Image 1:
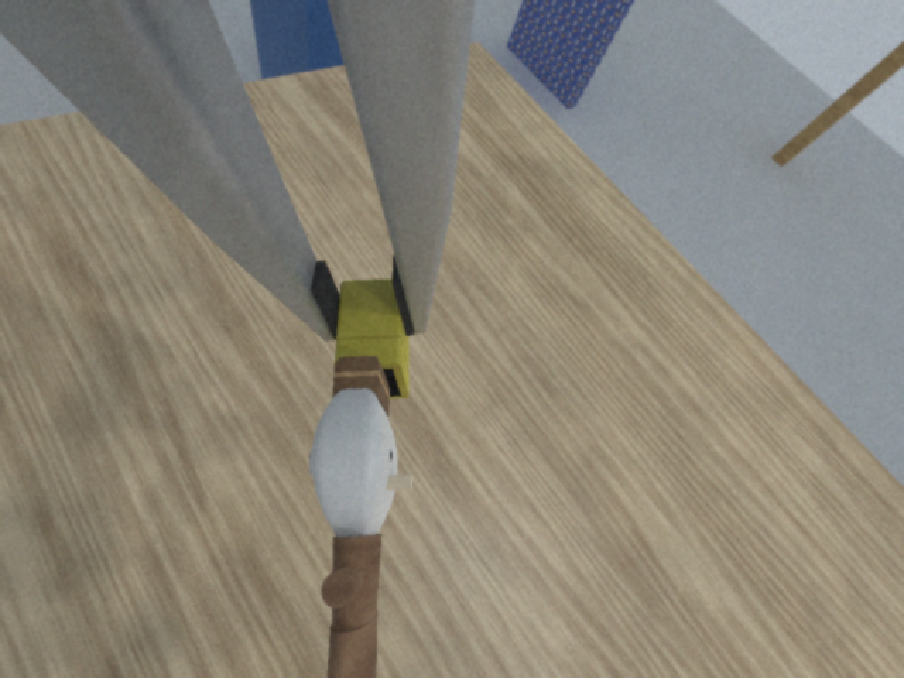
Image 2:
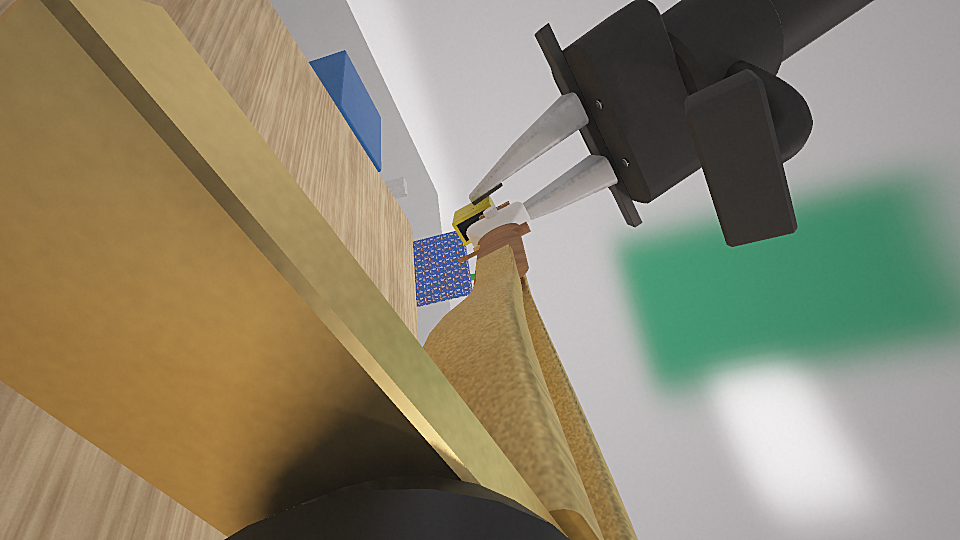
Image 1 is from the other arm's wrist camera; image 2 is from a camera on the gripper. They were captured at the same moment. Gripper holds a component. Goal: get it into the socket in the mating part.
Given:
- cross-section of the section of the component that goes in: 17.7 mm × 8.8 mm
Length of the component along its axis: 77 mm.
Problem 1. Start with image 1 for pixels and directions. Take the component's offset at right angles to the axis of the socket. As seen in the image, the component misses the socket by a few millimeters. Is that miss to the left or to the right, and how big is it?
To the left, 2.5 mm
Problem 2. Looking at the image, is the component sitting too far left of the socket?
Yes
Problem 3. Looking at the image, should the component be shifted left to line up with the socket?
No
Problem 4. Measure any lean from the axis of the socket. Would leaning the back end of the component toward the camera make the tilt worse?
No
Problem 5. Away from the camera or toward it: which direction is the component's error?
Toward the camera.
